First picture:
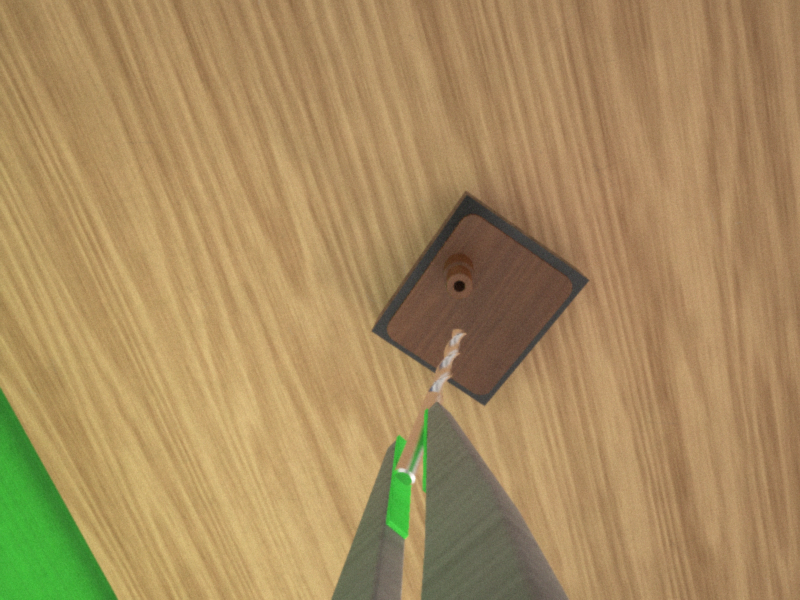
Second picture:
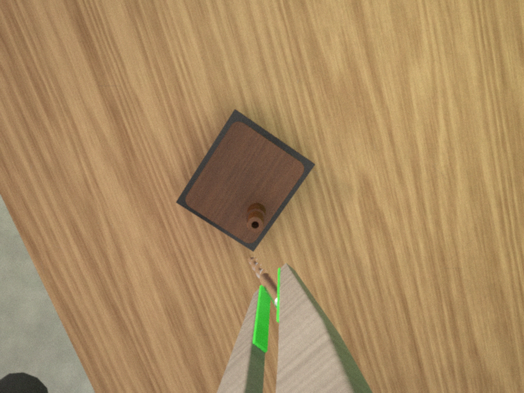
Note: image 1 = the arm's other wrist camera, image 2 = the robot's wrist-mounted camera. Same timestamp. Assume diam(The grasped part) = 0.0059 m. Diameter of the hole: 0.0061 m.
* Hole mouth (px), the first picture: (459, 286)
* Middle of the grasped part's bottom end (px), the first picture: (459, 332)
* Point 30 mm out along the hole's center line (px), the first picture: (460, 302)
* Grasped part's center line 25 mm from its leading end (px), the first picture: (446, 367)
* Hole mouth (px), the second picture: (255, 225)
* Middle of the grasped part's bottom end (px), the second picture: (252, 259)
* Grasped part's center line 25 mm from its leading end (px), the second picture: (259, 269)
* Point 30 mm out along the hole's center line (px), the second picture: (253, 236)
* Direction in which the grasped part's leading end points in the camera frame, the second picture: [-0.18, -0.03, 0.98]
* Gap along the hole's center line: 0.072 m
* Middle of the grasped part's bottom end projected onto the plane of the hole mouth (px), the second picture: (255, 225)
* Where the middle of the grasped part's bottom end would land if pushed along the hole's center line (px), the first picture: (458, 285)
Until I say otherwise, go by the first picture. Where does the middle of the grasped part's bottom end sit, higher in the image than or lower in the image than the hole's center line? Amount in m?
0.001 m higher
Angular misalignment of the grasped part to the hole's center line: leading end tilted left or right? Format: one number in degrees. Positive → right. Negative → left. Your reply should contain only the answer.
11
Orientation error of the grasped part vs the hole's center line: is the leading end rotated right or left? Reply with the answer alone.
Right
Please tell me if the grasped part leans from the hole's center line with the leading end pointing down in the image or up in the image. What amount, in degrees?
10° up
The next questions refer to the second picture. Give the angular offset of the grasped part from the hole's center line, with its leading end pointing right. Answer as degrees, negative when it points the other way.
-10
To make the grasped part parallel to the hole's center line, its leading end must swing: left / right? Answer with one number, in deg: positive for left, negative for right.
-10
